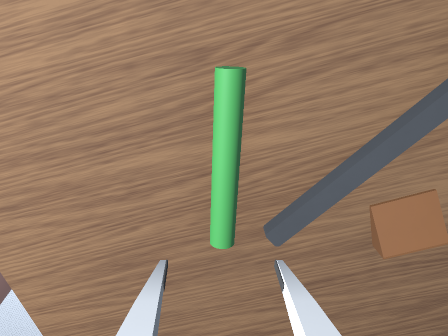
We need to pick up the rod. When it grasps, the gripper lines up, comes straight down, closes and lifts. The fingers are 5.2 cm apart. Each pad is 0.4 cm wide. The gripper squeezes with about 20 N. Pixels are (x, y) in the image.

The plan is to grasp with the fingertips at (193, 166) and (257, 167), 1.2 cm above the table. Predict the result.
It's held firmly, and lifts cleanly.
